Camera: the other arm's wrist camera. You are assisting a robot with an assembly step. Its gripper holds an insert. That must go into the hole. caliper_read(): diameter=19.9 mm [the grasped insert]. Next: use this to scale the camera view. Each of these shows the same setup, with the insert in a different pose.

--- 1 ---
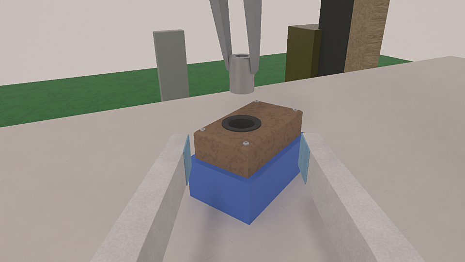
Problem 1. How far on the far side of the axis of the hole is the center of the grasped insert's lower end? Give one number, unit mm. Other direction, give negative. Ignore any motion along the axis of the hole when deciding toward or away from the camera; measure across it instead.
0.7
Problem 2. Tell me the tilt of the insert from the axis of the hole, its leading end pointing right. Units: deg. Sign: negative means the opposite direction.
0
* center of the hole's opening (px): x=241, y=122
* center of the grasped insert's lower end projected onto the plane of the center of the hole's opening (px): x=242, y=122
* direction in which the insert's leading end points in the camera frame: [0.01, 0.90, 0.43]

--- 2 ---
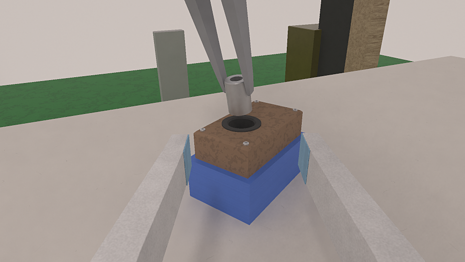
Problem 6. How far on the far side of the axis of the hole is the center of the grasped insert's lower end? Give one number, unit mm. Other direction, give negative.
0.6
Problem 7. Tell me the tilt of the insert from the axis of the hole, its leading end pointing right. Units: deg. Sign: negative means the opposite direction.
6
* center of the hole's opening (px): x=241, y=122
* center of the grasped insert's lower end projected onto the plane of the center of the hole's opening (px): x=240, y=122
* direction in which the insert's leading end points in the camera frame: [0.13, 0.85, 0.51]

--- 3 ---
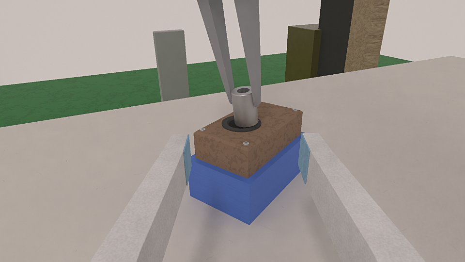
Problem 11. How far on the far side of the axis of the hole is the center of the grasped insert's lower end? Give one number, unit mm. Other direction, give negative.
-2.5
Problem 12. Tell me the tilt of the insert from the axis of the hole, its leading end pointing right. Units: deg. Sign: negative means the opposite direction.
6
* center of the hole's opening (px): x=241, y=122
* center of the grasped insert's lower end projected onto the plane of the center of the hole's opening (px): x=246, y=123
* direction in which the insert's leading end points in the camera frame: [0.12, 0.87, 0.48]
